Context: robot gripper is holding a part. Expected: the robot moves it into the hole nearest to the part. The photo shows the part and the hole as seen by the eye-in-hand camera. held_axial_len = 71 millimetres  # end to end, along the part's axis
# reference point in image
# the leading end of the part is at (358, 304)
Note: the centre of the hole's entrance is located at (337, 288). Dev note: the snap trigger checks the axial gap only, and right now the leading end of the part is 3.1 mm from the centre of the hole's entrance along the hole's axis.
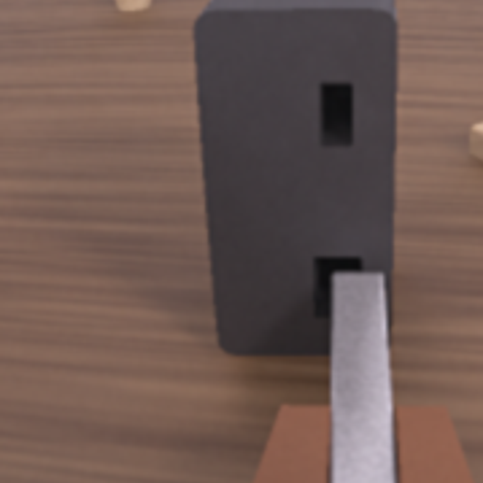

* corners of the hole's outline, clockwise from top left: (312, 256), (362, 256), (362, 318), (314, 318)
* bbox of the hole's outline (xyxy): [312, 256, 362, 318]
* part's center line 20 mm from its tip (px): (359, 378)
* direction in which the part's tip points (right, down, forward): [-0.03, -0.53, 0.84]
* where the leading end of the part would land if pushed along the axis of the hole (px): (358, 294)
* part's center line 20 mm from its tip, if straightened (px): (357, 374)

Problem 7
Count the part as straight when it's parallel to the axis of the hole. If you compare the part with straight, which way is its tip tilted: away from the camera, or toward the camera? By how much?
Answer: Toward the camera, 2 degrees

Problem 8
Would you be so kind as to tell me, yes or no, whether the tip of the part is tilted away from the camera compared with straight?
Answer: No

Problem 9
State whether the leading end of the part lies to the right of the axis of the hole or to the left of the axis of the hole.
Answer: right

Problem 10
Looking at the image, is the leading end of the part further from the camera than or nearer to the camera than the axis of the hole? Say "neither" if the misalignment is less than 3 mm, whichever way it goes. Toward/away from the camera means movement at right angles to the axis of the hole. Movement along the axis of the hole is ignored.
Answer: neither

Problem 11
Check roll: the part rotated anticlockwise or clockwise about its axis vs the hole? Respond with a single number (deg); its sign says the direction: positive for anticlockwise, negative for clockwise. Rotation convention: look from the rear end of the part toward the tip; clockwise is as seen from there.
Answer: 0

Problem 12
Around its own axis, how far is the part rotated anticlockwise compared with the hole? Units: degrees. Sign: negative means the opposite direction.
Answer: 0
